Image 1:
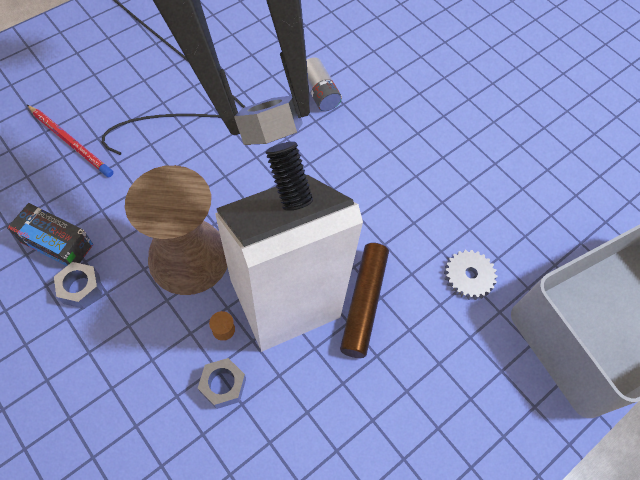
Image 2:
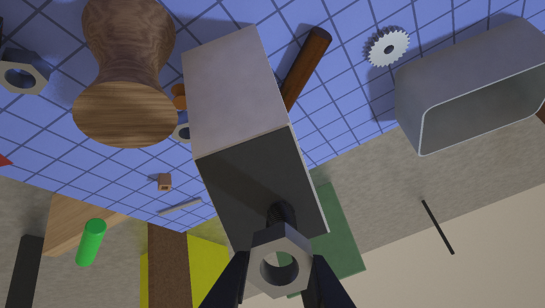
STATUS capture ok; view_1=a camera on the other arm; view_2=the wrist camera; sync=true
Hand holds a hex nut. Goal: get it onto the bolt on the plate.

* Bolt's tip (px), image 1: (280, 146)
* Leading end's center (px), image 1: (273, 134)
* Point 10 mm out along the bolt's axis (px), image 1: (275, 130)
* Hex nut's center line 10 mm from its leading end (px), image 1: (268, 117)
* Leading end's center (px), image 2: (279, 251)
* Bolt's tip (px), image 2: (281, 237)
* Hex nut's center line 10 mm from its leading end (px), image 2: (279, 261)
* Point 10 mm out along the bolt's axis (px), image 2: (281, 245)
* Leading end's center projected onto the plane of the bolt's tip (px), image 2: (279, 243)
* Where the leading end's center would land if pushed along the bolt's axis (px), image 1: (278, 148)
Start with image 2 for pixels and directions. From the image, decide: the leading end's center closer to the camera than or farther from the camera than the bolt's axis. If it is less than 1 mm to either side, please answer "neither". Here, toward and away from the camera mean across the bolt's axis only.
Farther
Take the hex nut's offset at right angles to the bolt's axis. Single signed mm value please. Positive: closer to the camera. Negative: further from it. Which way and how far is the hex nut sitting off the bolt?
-4
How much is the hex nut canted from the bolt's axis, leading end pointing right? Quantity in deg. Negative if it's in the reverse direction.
0.3
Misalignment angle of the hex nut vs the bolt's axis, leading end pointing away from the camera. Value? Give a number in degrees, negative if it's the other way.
-2.0
